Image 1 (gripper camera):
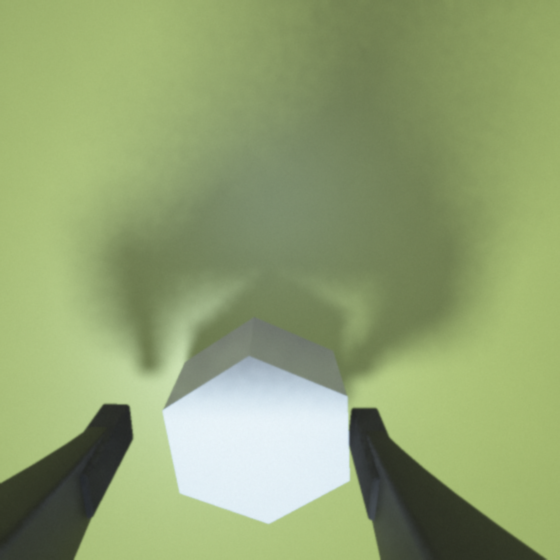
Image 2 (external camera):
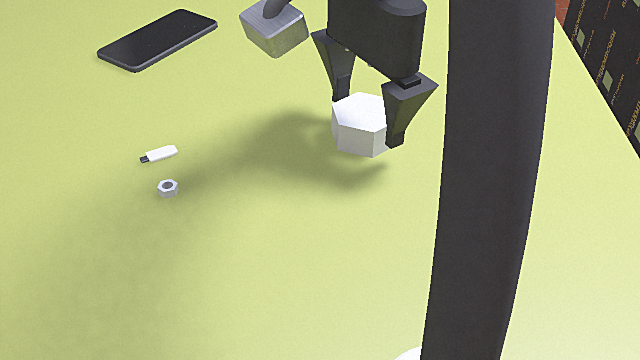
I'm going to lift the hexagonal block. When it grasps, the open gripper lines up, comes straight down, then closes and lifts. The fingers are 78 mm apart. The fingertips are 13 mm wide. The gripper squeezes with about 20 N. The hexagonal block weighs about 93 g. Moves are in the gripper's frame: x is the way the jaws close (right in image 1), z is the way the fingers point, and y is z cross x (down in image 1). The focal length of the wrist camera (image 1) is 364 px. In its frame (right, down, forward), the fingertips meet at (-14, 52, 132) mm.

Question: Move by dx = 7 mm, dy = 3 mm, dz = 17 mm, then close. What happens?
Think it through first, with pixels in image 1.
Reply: Open fingertips: (165, 400) and (357, 403)
Their height above the table: 8 mm
Way in: clear.
The fingers overlap it by 23 mm from their tips.
Width at the pads: 63 mm
Once gripped, the pads press on it about 5° from head-on.
Weight: about 93 g
Center of mass: (261, 417), 1 mm horizontally from the middle of where it's gripped
The pads can hold that.
Answer: It's held firmly, and lifts cleanly.

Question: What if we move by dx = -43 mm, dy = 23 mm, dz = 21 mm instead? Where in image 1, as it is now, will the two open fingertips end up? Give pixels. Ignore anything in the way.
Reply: (54, 432) and (235, 434)

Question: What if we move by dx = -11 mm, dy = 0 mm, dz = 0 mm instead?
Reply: (102, 421) and (319, 424)

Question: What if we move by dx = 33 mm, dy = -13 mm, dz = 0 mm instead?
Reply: (223, 391) and (443, 394)
